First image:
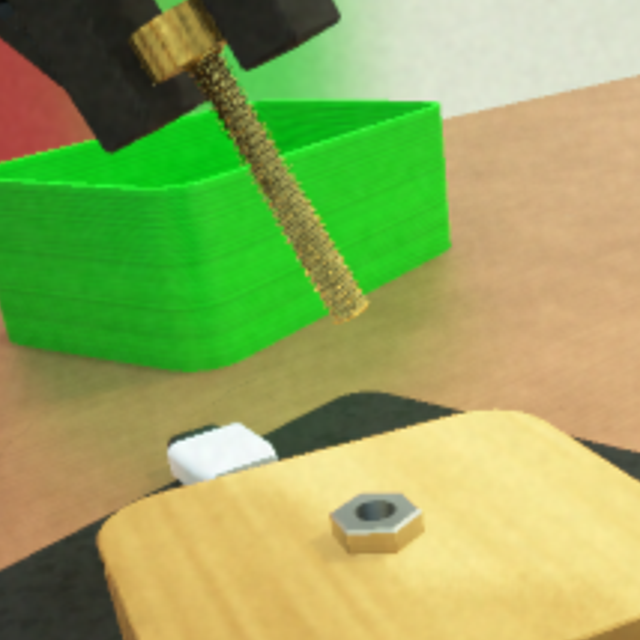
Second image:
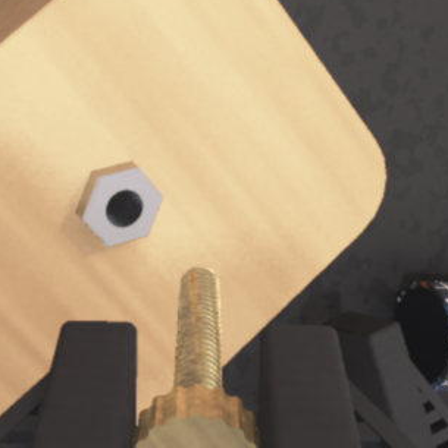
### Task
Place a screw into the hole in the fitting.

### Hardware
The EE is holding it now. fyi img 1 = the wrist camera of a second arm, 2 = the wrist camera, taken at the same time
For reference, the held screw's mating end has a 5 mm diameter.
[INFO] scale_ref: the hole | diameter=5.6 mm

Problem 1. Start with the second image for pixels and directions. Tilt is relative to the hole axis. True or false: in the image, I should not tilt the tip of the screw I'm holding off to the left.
False

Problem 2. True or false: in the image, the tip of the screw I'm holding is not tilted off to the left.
True

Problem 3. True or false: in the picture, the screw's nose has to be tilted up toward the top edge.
False

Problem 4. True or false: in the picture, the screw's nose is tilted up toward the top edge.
True

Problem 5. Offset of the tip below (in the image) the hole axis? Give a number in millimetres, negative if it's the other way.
-0.1

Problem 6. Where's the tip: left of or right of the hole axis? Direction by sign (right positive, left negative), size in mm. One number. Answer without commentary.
0.0

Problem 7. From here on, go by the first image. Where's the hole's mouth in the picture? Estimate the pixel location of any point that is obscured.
(375, 510)

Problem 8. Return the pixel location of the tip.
(352, 313)

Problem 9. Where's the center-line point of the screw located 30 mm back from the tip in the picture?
(211, 72)

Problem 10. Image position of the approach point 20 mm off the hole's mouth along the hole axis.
(358, 367)

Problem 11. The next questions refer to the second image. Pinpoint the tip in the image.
(199, 283)

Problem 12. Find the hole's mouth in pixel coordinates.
(124, 208)

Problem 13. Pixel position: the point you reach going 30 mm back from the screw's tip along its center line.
(196, 430)

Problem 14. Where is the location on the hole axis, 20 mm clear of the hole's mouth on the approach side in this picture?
(178, 262)

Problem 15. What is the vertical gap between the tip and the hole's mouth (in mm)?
26.8 mm

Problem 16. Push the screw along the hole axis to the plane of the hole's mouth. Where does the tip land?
(124, 208)

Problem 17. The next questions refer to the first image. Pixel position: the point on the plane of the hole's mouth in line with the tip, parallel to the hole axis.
(375, 510)
